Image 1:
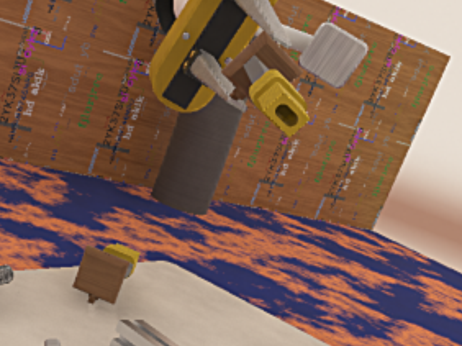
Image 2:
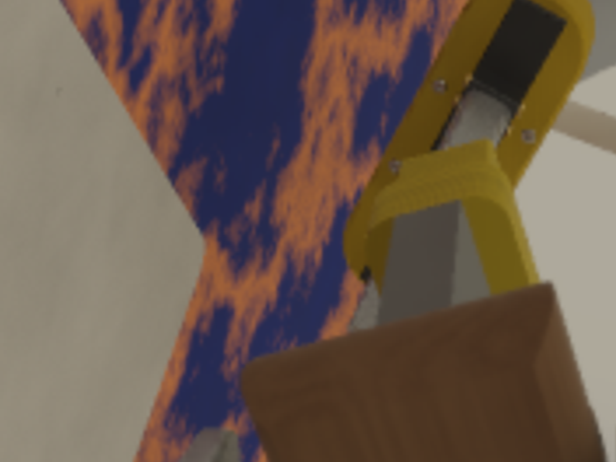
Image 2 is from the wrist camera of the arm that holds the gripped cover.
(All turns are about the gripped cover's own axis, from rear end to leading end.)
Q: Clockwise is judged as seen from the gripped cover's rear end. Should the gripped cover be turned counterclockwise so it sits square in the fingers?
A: No
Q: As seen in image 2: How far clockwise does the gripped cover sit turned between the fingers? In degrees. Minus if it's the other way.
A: -13
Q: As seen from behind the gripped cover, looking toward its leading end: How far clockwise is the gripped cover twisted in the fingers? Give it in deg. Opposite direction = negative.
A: -13
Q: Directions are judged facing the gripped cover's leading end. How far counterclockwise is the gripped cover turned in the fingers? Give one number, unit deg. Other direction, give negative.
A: -13
